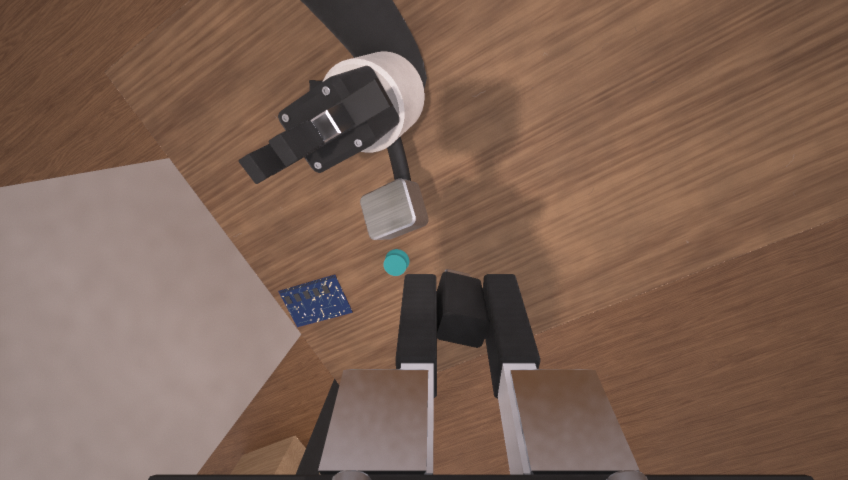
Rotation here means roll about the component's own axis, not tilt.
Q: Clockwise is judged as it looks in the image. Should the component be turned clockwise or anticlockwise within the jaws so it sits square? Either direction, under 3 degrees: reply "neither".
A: anticlockwise
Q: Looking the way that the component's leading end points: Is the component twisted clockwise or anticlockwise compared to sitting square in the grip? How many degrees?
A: clockwise, 15 degrees
